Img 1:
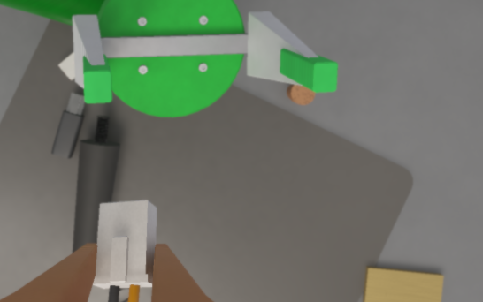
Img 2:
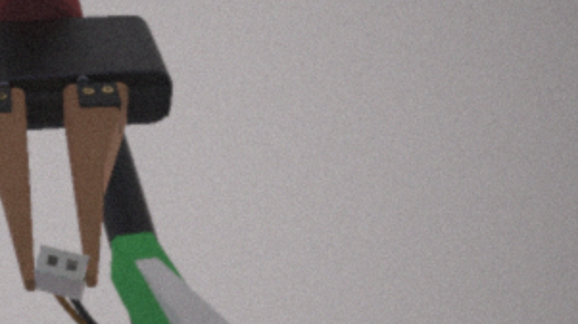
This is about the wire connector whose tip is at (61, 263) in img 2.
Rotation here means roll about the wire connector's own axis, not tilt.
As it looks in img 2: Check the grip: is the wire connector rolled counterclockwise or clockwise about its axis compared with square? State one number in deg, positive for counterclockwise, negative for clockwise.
-18
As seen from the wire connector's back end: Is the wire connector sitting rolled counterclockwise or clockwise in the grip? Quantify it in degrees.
Counterclockwise, 18°
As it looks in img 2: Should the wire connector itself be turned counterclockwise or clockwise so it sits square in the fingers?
Counterclockwise
